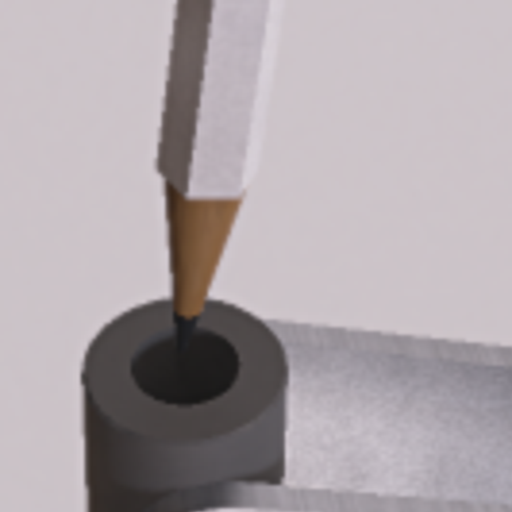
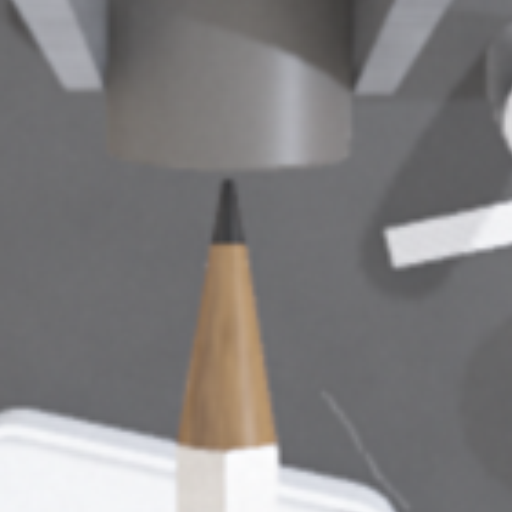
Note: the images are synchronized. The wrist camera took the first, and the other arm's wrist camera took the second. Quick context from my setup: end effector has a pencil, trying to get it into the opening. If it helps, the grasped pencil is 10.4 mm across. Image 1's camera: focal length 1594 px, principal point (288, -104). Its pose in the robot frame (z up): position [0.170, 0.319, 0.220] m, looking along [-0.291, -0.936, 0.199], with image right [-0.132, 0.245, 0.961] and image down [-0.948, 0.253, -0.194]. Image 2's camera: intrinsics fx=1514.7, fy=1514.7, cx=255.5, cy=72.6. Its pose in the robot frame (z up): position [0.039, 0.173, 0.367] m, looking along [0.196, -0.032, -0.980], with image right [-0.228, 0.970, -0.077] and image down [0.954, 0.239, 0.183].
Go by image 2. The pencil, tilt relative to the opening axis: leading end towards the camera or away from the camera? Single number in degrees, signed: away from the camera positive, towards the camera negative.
6

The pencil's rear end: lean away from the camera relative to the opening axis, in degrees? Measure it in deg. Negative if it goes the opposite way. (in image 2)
-6
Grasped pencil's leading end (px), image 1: (181, 349)
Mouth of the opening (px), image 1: (185, 364)
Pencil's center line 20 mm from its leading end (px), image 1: (202, 200)
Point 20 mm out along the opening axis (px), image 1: (185, 217)
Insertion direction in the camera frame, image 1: [-0.03, 0.89, 0.46]
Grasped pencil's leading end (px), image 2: (228, 178)
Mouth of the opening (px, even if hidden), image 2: (228, 153)
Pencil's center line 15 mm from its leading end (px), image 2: (227, 343)
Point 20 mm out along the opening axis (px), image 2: (224, 369)
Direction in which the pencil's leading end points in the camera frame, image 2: [0.01, -1.00, 0.03]
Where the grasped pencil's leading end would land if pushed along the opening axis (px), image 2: (228, 153)
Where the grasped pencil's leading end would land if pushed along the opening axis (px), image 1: (181, 365)
